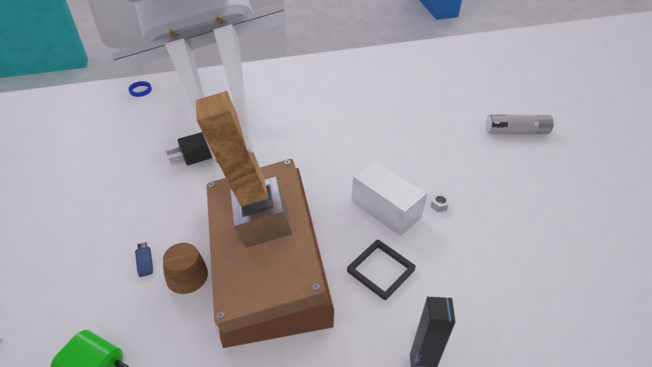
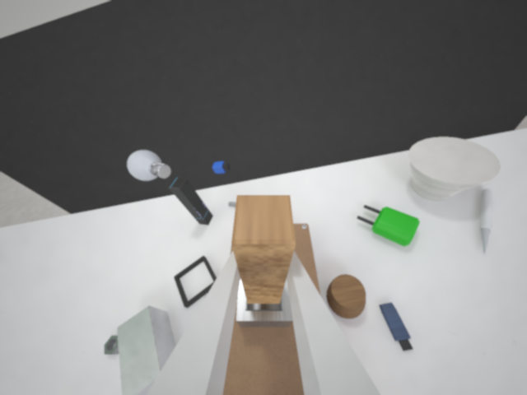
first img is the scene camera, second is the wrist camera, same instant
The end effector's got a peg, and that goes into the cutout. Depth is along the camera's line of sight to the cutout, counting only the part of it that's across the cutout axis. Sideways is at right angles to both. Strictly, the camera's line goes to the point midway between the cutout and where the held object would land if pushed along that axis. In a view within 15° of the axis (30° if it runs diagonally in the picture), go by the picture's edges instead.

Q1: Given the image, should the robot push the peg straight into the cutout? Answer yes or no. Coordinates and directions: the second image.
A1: Yes. It's lined up and straight, so slide it straight in.
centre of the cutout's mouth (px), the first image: (255, 200)
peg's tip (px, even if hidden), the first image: (253, 193)
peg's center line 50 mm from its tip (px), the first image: (231, 147)
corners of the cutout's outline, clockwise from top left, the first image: (239, 193), (268, 184), (272, 207), (242, 216)
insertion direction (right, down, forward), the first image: [0.19, 0.66, 0.73]
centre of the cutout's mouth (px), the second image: (264, 290)
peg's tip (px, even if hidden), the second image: (263, 287)
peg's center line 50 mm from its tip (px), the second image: (263, 258)
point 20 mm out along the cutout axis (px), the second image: (264, 282)
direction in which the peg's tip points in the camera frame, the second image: [0.00, 0.64, 0.77]
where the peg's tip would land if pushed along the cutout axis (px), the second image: (263, 290)
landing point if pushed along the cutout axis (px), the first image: (256, 200)
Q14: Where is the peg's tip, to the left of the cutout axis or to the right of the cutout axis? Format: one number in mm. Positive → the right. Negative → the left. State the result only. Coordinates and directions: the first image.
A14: 0.6
